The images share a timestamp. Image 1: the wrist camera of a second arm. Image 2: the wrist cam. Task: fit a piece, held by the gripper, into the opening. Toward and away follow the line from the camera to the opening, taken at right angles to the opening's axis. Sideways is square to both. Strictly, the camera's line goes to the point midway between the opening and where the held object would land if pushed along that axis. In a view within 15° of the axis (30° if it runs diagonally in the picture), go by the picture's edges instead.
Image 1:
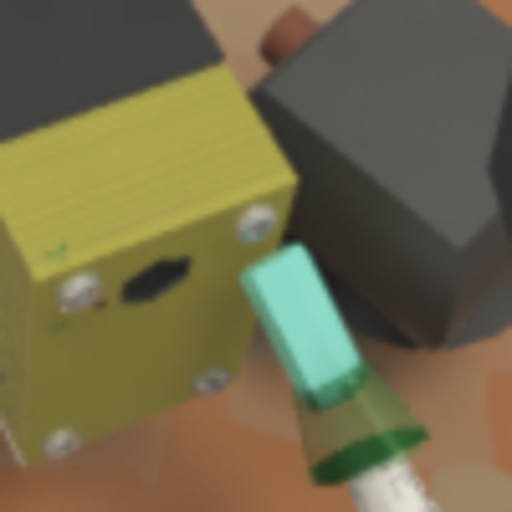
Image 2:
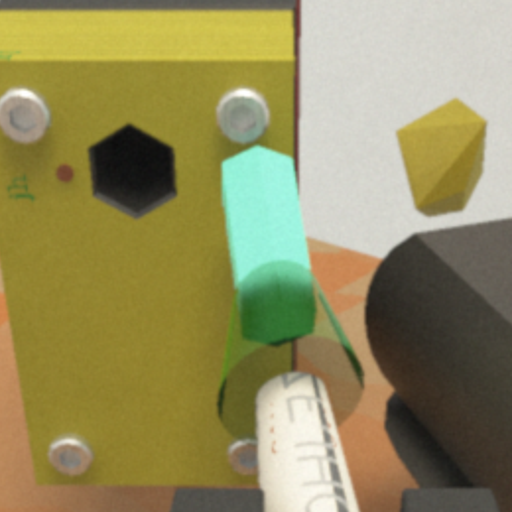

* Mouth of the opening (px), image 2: [133, 172]
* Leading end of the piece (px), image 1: [269, 259]
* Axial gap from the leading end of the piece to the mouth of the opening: 3.7 mm
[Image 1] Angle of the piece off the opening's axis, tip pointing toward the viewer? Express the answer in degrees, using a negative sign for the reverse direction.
30
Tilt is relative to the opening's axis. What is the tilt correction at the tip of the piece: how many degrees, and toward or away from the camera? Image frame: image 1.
30° away from the camera
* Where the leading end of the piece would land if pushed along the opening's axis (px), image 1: [255, 236]
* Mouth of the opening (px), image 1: [155, 281]
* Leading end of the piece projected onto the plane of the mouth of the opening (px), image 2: [256, 160]
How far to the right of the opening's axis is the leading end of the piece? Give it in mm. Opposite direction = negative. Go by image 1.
13.5
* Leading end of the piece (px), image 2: [255, 172]
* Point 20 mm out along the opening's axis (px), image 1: [229, 415]
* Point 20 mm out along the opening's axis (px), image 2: [113, 249]
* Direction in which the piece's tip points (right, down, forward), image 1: [-0.46, -0.89, 0.04]
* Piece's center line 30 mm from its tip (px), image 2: [293, 413]
